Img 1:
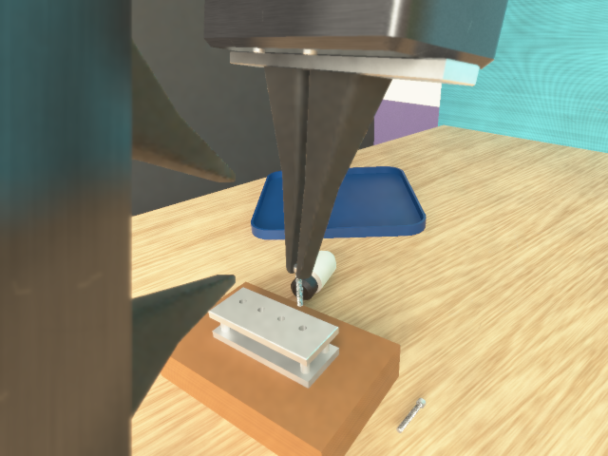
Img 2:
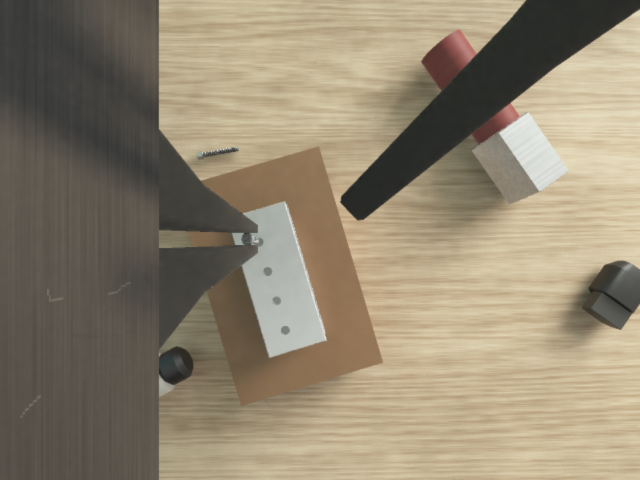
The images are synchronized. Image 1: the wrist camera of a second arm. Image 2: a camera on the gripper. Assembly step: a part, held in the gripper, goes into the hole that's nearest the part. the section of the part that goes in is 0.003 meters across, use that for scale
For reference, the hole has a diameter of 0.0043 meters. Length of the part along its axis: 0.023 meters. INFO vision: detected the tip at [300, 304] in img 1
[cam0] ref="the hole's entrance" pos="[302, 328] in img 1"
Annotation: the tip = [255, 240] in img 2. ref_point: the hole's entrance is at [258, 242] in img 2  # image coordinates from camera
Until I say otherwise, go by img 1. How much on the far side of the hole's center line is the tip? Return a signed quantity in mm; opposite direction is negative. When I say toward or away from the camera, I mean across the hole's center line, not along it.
-1
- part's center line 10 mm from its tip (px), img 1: [299, 288]
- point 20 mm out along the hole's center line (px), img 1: [300, 296]
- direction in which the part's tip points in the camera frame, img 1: [0.04, 0.88, 0.47]
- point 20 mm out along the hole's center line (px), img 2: [252, 242]
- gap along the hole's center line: 16 mm
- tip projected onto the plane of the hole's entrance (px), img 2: [260, 240]
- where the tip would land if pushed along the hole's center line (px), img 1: [302, 329]
